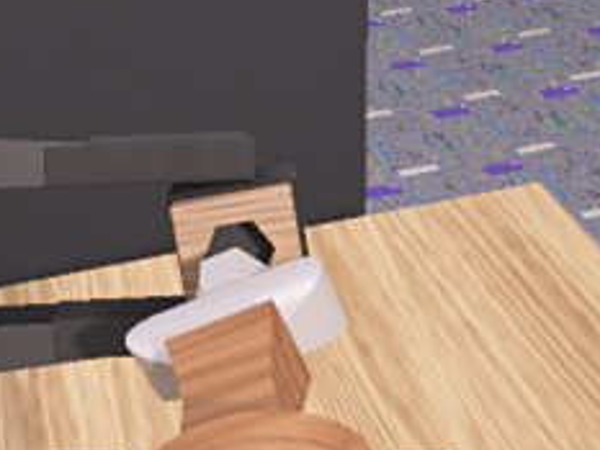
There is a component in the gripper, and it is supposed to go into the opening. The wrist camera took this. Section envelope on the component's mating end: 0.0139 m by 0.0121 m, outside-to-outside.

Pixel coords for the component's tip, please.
(232, 279)
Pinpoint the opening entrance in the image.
(239, 254)
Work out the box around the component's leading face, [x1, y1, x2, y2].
[199, 249, 265, 308]
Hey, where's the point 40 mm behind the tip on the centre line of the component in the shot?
(243, 415)
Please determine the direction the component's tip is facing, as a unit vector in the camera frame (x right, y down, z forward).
[-0.01, -0.47, 0.88]
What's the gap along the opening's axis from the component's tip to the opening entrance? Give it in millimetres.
Can't tell exactly when looking along the axis: probably 3 to 25 mm. A side view would settle it.
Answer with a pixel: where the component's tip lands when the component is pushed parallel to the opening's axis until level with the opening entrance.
(234, 265)
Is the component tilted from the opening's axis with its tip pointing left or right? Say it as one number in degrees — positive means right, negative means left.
-4
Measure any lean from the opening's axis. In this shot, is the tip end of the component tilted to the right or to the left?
It's tilted to the left.
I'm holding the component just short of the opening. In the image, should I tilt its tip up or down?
Down
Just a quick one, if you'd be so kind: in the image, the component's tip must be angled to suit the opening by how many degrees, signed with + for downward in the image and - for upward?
+18°
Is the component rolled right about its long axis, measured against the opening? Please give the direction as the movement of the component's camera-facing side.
no
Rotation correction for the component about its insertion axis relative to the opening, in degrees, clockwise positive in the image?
+14
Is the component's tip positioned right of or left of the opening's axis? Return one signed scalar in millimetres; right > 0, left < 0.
-1
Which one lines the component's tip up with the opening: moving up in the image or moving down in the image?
up
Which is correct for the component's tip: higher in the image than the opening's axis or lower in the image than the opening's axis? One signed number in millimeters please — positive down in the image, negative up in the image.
2
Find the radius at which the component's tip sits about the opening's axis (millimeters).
2 mm
